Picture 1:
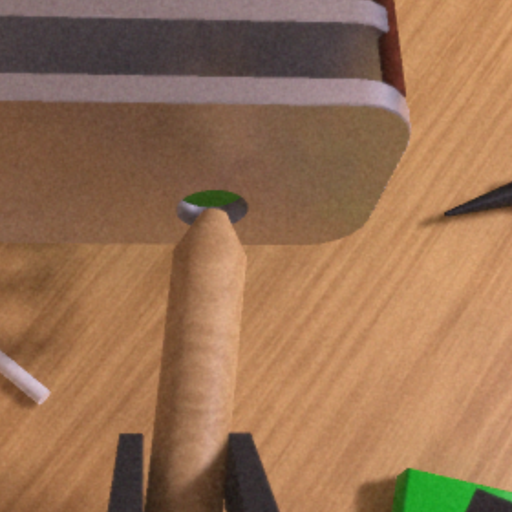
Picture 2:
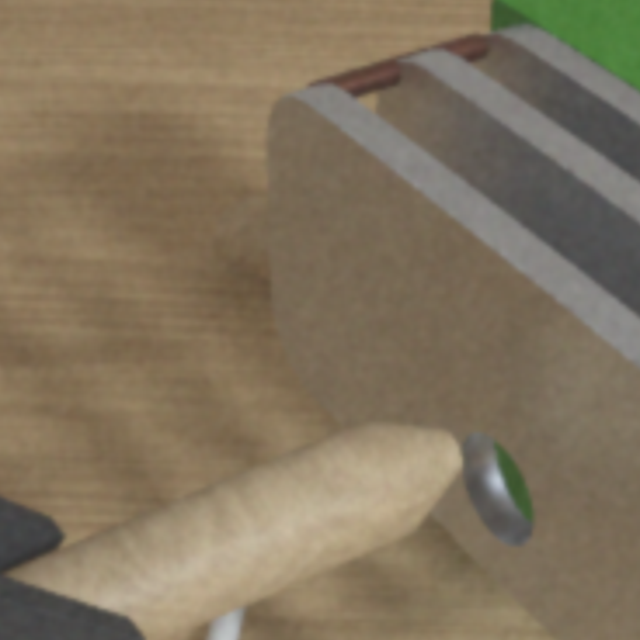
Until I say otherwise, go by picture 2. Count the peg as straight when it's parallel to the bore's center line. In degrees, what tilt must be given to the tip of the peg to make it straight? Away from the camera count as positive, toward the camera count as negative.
+9.5°
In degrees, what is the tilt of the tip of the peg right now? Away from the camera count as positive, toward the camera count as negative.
-9.5°
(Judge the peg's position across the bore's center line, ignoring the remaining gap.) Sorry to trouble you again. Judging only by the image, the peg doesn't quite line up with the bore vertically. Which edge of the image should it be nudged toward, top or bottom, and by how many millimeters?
Bottom, 8.5 mm
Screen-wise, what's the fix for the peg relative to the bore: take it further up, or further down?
Take it further down on the screen.
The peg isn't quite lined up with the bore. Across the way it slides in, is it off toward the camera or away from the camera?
toward
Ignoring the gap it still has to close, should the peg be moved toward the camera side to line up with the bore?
No
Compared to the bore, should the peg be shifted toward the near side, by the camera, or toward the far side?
Toward the far side, 8.2 mm.
